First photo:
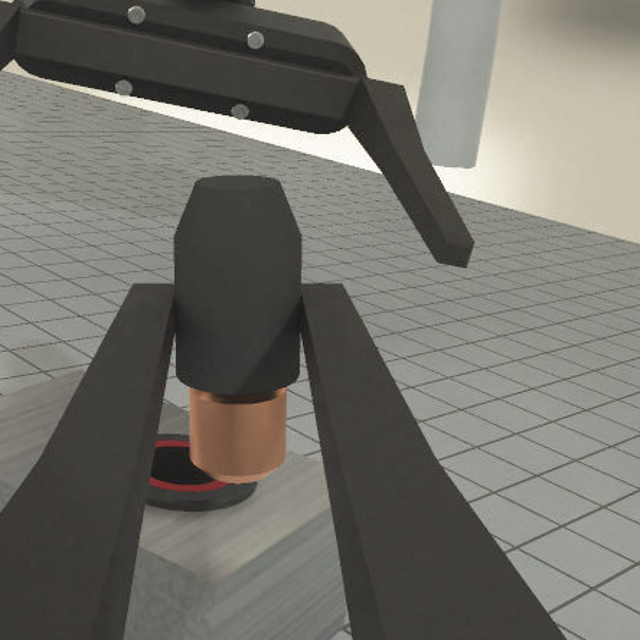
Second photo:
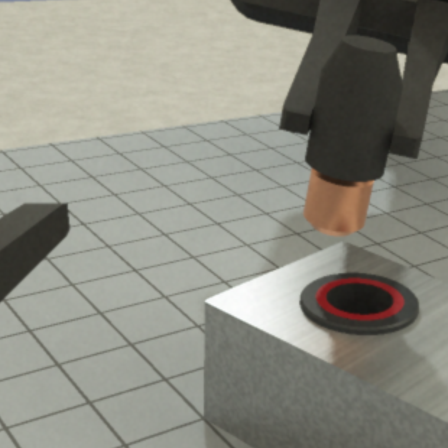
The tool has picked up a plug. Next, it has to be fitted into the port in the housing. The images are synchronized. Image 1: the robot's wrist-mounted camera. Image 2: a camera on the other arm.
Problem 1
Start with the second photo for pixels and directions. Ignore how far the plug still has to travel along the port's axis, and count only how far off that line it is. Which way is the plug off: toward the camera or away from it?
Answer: Away from the camera, 16.3 mm.

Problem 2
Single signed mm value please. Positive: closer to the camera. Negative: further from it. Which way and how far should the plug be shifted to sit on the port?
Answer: 16.3

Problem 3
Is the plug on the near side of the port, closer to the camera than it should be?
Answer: No

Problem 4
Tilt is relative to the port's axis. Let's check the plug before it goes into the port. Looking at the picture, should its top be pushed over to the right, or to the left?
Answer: Left

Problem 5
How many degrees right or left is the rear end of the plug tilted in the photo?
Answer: 7° right.

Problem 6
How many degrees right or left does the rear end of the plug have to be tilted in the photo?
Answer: 7° left.

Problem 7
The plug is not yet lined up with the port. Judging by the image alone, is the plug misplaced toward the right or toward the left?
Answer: Toward the left
